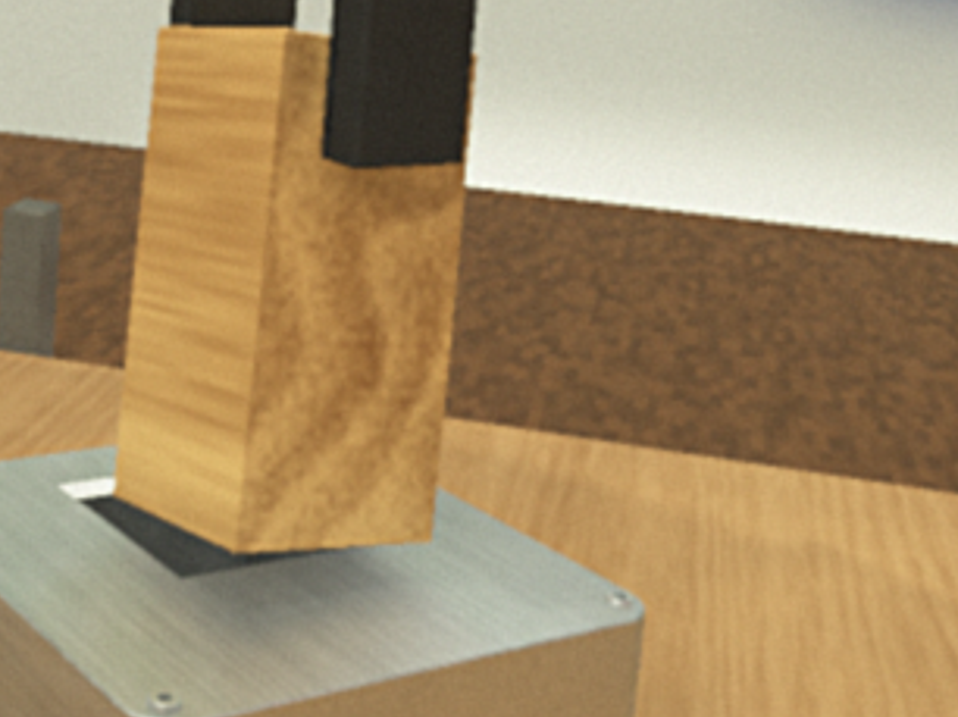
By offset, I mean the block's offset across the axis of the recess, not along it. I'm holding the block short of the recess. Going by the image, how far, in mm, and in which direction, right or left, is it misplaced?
7.9 mm, right
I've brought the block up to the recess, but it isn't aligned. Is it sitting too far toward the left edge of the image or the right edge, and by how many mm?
The right edge, 7.9 mm
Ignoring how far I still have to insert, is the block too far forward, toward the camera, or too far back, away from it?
It's too far forward.
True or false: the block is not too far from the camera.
True
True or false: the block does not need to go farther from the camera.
False
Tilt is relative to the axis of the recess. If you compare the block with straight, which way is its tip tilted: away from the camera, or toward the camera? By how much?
Toward the camera, 9 degrees
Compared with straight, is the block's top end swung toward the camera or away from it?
The top end is swung away from the camera.
